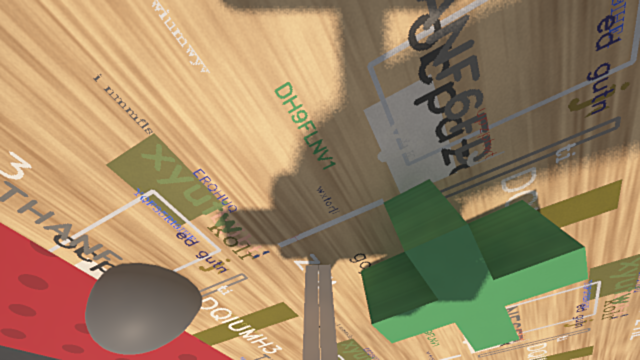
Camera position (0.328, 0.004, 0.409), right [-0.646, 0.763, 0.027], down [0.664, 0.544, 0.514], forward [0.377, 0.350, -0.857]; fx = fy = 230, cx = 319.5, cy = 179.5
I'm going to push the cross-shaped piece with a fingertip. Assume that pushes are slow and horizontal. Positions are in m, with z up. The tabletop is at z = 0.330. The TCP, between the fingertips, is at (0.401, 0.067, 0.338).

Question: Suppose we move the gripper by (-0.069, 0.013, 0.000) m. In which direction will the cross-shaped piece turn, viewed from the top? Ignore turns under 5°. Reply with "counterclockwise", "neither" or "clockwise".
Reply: clockwise

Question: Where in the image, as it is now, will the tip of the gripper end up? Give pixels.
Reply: (459, 198)

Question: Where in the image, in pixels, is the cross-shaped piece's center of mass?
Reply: (454, 274)
